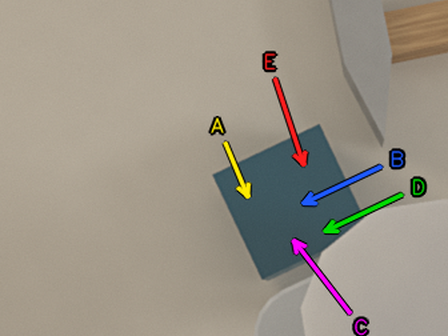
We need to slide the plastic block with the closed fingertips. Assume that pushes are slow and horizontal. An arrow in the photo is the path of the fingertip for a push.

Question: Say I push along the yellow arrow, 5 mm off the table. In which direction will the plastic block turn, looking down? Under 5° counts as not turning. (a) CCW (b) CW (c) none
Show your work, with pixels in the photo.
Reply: The push goes from (225, 143) to (247, 196).
In the photo, it goes mostly down.
The center of mass is at (292, 205). Projected to the push's height, it's at (294, 209).
The push's line passes left of the center of mass.
Pushing down, left of the center of mass, turns it counterclockwise.
Answer: a
